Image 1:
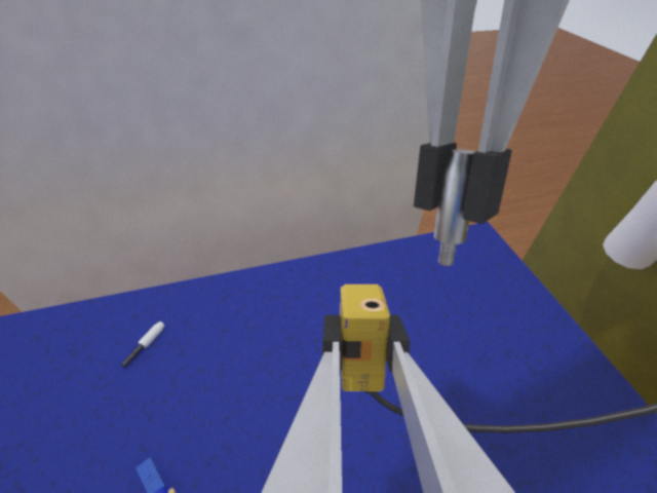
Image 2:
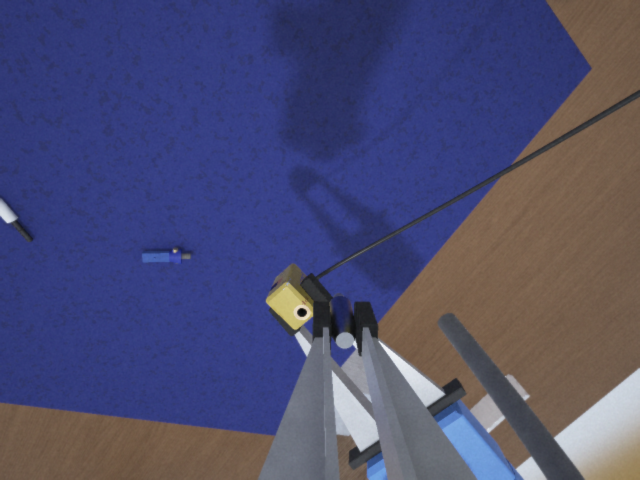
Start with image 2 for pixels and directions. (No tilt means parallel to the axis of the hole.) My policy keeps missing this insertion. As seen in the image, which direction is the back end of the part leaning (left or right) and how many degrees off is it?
Right, 2 degrees
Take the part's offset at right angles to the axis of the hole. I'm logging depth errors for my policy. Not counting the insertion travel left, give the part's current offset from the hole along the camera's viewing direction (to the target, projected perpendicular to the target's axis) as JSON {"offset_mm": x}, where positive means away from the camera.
{"offset_mm": -18.7}
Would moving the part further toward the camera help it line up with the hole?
No
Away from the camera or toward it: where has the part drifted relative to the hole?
Toward it
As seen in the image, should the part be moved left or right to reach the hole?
Left
